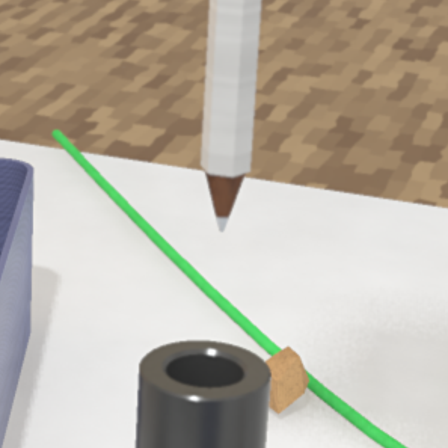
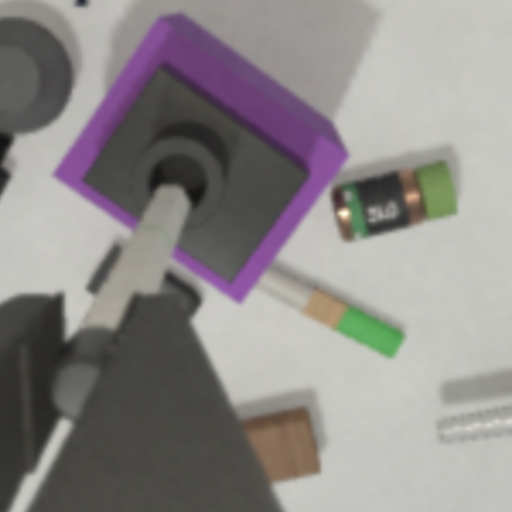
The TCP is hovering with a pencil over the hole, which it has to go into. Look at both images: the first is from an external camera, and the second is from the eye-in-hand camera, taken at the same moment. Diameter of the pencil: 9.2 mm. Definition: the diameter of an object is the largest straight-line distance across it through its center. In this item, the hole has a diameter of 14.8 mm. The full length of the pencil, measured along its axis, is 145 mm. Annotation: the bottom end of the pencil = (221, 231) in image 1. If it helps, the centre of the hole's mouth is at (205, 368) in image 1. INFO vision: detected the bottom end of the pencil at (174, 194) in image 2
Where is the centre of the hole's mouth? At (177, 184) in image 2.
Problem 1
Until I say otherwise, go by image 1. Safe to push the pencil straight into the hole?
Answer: Yes. It's lined up and straight, so slide it straight in.
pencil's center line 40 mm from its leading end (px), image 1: (234, 18)
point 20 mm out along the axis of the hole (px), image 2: (171, 196)
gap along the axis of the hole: 27.0 mm
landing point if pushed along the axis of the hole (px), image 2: (182, 177)
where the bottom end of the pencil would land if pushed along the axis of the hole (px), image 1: (213, 364)
